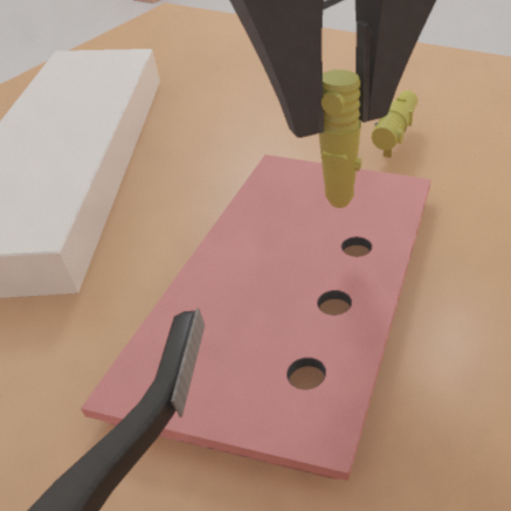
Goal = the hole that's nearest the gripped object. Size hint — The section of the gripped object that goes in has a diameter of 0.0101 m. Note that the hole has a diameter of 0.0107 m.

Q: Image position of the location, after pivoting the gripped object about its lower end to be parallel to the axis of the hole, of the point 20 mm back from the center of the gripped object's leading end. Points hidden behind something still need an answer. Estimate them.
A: [338, 152]
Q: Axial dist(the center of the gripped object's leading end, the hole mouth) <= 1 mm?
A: no
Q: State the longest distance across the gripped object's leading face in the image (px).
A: 19
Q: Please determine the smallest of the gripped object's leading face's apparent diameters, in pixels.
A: 11
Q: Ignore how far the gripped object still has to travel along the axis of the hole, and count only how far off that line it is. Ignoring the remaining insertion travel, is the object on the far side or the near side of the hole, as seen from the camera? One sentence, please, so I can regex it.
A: It is on the far side.
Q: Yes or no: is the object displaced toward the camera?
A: No
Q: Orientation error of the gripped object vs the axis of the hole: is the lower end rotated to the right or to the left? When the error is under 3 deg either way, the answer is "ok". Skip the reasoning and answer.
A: ok
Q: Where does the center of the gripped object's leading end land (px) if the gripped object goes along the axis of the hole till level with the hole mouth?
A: [340, 239]
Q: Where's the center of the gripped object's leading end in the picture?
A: [339, 202]
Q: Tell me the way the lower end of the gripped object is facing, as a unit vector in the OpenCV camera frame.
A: [-0.03, 0.75, 0.66]
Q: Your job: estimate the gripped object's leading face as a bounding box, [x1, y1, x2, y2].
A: [330, 197, 349, 208]
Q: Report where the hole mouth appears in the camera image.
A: [356, 246]
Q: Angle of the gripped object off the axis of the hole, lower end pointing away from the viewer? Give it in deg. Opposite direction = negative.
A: -0.4
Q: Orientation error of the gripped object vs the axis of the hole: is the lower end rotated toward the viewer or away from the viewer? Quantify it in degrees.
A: 0.4 deg toward
